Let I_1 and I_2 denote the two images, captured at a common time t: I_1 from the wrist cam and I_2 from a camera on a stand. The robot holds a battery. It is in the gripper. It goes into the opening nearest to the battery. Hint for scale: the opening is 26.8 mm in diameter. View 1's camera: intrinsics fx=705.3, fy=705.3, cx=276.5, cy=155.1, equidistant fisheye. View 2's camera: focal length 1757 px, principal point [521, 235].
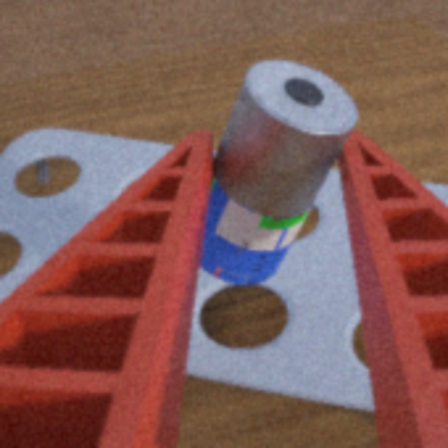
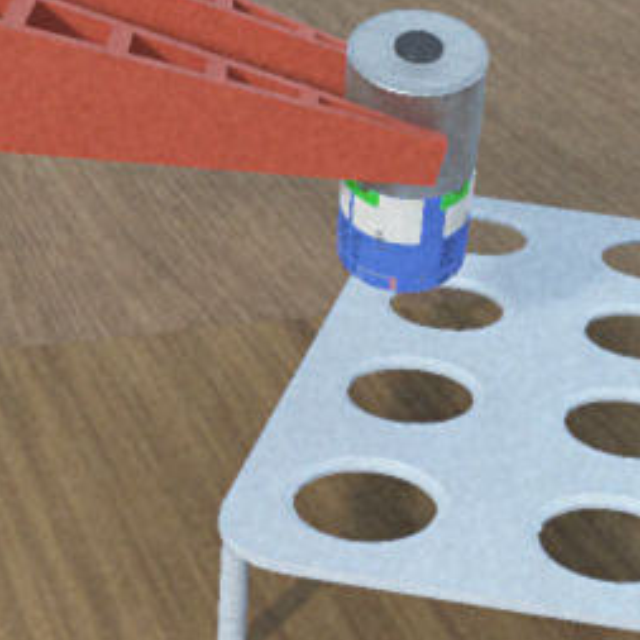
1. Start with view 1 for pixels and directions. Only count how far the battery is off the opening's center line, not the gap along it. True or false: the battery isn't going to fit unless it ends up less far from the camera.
False
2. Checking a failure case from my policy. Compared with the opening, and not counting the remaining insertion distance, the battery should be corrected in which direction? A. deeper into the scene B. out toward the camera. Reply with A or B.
A
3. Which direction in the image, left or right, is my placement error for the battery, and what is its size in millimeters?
Left, 1.8 mm
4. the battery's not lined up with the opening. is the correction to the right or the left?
to the right
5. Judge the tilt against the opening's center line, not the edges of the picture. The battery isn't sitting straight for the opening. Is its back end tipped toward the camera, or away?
Toward
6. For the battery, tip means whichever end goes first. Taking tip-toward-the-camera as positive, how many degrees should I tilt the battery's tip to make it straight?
4 degrees
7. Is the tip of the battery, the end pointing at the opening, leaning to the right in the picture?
No
